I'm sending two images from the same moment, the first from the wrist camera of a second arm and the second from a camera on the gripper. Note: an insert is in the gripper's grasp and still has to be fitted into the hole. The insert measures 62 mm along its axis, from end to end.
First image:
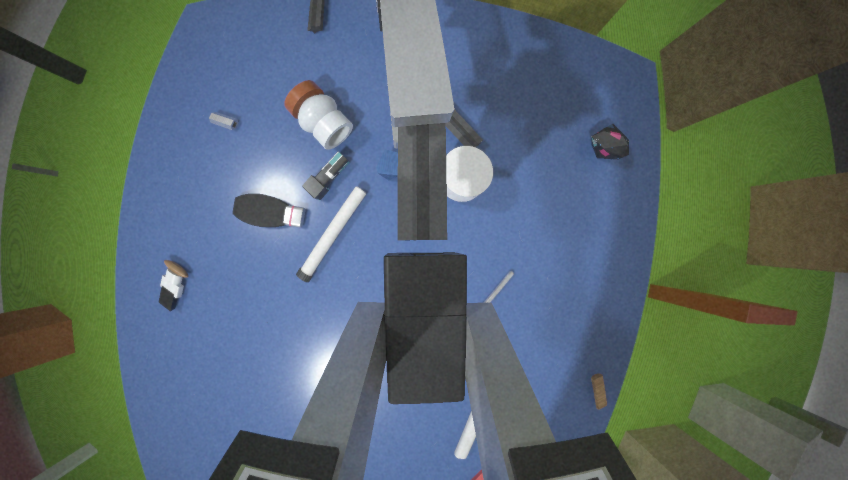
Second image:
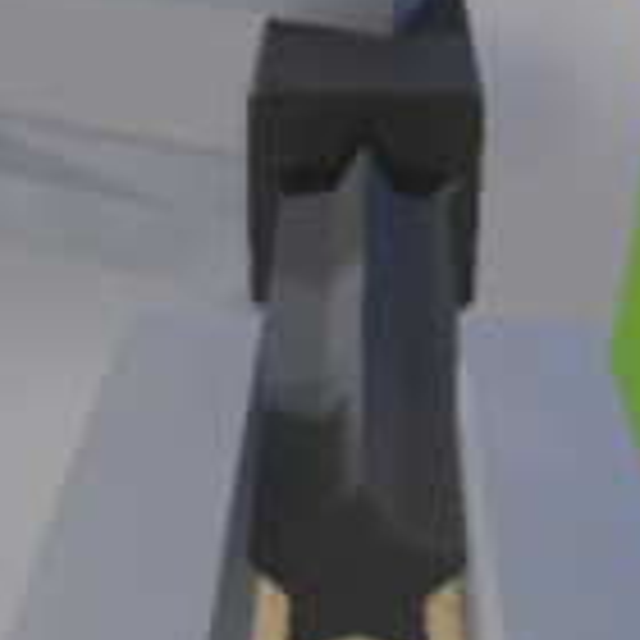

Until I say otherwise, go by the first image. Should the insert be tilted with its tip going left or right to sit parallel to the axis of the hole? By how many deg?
0.2° right
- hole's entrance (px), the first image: (423, 253)
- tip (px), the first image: (424, 240)
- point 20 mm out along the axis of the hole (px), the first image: (422, 200)
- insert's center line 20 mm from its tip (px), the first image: (423, 187)
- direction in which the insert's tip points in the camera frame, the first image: [0.01, 1.00, 0.00]
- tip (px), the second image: (363, 226)
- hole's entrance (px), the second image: (363, 205)
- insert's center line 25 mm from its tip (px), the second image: (361, 338)
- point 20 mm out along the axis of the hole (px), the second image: (362, 286)
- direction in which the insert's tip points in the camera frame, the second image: [-0.03, -0.33, 0.94]
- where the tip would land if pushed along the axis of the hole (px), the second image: (363, 207)
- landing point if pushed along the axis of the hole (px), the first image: (424, 253)
